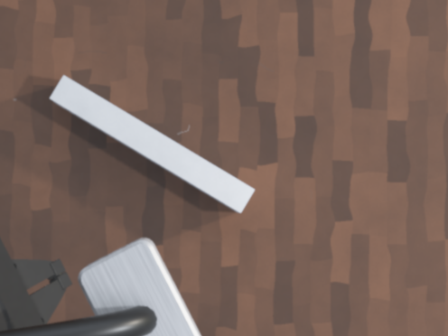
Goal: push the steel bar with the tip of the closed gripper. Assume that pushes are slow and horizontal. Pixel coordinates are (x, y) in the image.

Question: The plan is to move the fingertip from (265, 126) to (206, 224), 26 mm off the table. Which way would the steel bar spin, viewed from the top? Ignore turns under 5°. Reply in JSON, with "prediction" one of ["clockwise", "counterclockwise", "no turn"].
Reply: {"prediction": "clockwise"}
